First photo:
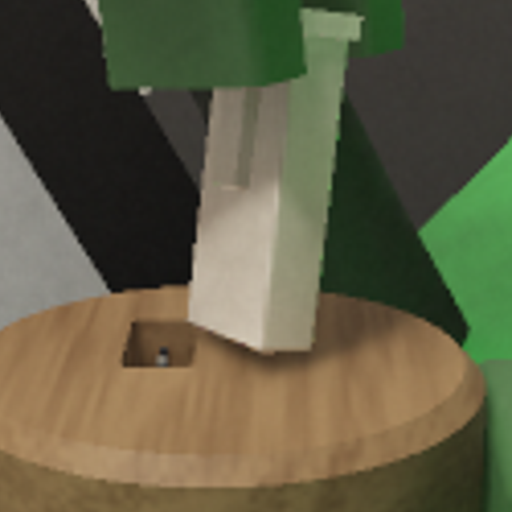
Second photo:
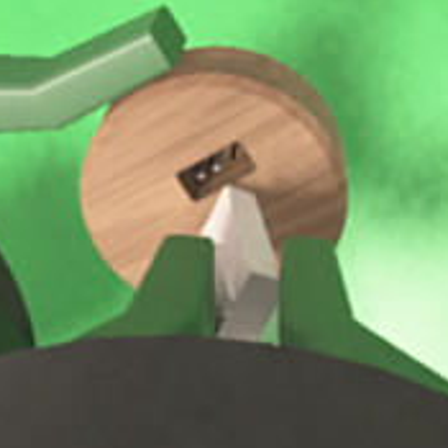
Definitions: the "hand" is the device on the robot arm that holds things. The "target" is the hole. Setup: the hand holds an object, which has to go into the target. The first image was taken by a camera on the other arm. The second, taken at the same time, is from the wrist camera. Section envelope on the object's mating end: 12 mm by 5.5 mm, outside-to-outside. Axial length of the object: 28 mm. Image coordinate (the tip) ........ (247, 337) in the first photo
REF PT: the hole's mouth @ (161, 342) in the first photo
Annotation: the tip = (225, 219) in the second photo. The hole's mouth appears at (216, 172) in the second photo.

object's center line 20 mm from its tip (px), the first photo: (274, 102)
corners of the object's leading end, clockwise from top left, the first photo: (184, 322), (237, 322), (313, 352), (258, 352)
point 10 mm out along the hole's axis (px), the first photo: (159, 231)
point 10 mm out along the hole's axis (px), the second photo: (211, 199)
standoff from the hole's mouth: 1.5 mm
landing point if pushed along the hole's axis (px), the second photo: (226, 215)
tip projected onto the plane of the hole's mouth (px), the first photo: (247, 353)

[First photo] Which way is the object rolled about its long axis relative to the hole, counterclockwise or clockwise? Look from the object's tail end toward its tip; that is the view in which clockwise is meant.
counterclockwise

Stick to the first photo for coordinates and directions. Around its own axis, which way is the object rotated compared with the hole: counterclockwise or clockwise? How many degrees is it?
counterclockwise, 33.8°

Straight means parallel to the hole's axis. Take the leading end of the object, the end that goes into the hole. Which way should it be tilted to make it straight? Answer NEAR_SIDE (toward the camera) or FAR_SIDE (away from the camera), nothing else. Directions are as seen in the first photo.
FAR_SIDE

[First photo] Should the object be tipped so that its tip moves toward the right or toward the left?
Its tip should move toward the right.

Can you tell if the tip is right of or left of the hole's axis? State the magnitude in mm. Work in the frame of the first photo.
right, 7.4 mm

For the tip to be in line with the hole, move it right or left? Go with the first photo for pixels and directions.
left

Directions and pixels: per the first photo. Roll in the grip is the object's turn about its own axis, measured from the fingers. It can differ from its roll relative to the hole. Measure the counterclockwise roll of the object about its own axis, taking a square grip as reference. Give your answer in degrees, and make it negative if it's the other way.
-25.5

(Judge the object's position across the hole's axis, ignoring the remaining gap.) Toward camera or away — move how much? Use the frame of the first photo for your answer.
3.1 mm away from the camera.

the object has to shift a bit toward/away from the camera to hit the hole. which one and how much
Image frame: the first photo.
away, 3.1 mm

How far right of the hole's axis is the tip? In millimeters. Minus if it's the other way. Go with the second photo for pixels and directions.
2.8

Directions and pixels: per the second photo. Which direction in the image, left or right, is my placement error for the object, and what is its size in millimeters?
Right, 2.8 mm
